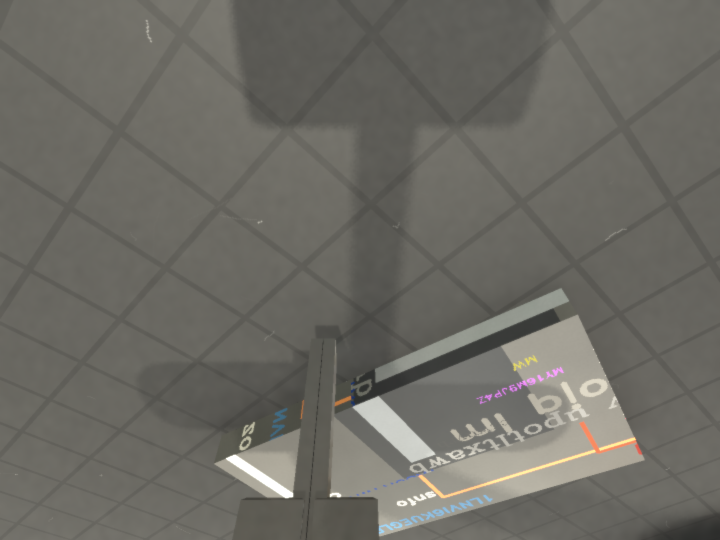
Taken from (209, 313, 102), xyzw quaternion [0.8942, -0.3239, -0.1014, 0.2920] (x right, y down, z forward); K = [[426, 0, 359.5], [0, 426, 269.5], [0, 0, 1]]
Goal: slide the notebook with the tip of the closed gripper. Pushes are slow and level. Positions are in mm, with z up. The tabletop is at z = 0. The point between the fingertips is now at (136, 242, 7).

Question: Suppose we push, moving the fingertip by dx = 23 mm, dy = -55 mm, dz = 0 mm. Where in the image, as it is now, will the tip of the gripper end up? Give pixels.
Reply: (475, 402)

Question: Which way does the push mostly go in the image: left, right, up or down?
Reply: right

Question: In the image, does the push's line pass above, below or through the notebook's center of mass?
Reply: Above it

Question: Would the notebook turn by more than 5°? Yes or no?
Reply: Yes
